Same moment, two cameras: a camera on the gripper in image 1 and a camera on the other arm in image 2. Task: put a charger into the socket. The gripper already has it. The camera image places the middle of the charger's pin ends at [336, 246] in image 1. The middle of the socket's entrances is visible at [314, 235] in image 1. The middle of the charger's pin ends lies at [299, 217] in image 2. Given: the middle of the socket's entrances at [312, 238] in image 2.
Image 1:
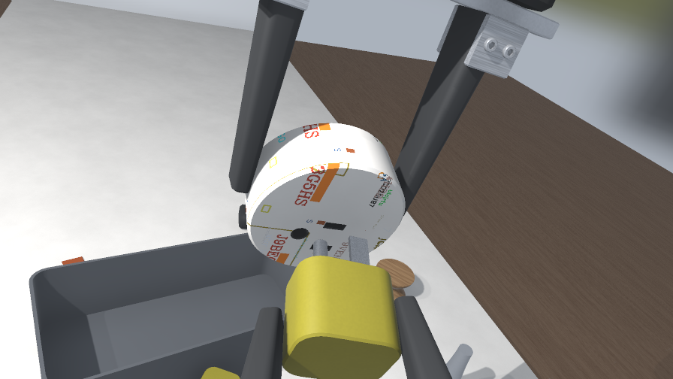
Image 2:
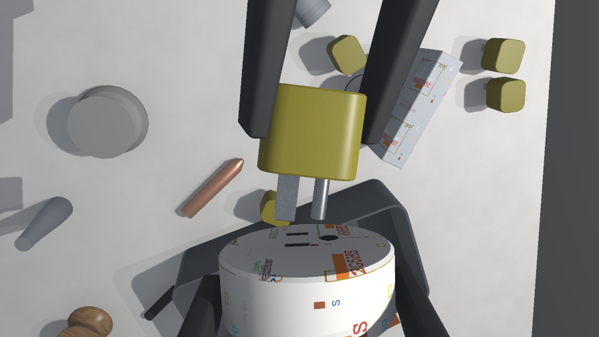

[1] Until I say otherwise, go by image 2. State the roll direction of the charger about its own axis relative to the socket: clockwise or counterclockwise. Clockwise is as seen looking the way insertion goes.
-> Counterclockwise
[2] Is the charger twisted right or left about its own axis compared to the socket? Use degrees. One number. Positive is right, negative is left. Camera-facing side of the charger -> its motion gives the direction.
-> 3
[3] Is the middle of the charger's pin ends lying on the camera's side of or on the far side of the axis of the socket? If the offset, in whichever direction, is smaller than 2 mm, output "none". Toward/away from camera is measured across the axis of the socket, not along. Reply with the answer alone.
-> Camera's side
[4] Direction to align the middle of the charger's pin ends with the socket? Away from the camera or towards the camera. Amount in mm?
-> Away, 6.8 mm
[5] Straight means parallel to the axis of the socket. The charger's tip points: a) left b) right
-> a
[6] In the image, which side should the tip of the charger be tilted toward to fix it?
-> Right
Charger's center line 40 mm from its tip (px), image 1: [341, 358]
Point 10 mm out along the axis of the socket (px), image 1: [319, 258]
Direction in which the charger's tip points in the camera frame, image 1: [-0.03, -0.69, 0.72]
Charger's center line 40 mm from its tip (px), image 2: [314, 93]
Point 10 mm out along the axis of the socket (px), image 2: [310, 210]
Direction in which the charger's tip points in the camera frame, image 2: [-0.12, 0.99, 0.12]
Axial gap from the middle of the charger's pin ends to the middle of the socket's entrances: 9.3 mm
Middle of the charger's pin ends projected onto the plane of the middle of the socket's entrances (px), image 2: [300, 245]
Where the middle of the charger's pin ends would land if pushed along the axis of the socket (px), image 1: [331, 225]
